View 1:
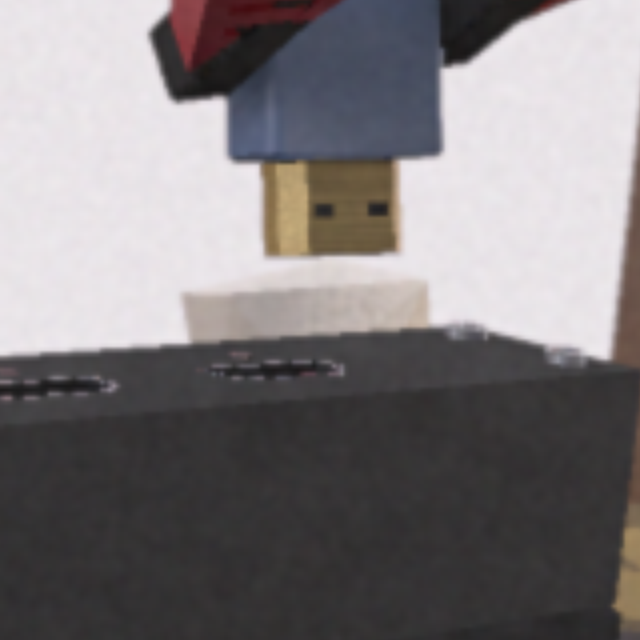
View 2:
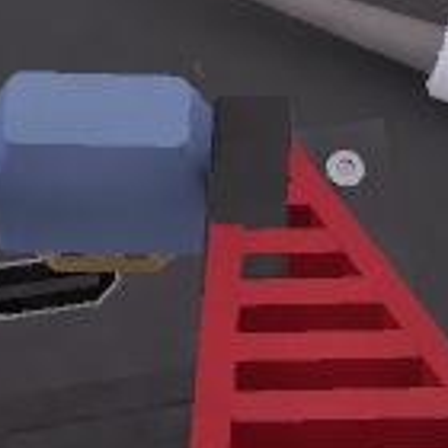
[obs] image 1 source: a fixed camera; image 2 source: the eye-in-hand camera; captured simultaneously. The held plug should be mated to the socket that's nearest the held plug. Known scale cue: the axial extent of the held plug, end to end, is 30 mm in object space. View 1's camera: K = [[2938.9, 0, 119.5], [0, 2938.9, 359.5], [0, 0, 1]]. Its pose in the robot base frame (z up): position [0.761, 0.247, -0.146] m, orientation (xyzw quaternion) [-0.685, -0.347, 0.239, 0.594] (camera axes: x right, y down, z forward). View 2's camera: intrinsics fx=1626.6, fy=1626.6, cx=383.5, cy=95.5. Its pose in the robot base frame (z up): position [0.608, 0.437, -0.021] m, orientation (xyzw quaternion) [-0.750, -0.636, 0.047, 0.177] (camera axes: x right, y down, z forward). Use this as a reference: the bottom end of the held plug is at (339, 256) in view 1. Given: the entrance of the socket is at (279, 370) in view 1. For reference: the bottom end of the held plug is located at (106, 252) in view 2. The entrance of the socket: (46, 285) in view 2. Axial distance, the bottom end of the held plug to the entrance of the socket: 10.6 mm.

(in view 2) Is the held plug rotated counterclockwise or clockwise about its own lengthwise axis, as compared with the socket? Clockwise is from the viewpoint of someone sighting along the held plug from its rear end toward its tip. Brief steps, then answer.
Across its tip, its midline runs from (35, 251) to (175, 253)
Matched to the socket, that would run from (36, 262) to (175, 242)
So it's rolled about 10° clockwise
Answer: Clockwise
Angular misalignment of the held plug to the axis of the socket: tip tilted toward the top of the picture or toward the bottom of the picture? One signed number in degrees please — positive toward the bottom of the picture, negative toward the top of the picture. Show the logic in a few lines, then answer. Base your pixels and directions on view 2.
Tip at (106, 252)
20 mm back along its center line: (101, 161)
If it were straight, that would be at (105, 199)
The difference has a component of 39.5 px toward the top of the picture
At about 10.65 px/mm, that's 39.5 / 10.65 = 3.7 mm
Its rear end leans asin(3.7 / 20) = 11° that way, so its tip points toward the bottom of the picture
Answer: 11
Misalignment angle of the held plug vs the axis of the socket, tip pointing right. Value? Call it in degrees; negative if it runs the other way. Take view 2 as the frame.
2
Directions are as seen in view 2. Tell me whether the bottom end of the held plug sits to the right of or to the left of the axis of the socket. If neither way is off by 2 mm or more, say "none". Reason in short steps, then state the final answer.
Tip at (106, 252), socket at (46, 285)
Gap along the axis ≈ 10.6 mm
Pushed straight in, it lands at (106, 275)
Its miss has a component of 59.8 px right
Scale that way ≈ 9.49 px/mm
Offset = 59.8 / 9.49 = 6.3 mm
Answer: Right
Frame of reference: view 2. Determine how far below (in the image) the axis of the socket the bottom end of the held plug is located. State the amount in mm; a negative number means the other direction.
-1.2
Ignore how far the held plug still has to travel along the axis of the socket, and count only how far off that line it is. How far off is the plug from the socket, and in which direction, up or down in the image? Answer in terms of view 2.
1.2 mm up
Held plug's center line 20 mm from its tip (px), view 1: (332, 42)
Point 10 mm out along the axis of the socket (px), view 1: (289, 264)
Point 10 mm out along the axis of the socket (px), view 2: (42, 263)
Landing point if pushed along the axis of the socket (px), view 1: (328, 366)
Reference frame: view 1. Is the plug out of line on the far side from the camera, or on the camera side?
On the far side from the camera, 4.6 mm.
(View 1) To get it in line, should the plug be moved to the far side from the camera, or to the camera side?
To the camera side, 4.6 mm.
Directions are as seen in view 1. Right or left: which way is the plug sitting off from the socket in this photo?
right
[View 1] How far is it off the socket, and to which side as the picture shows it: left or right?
4.5 mm to the right
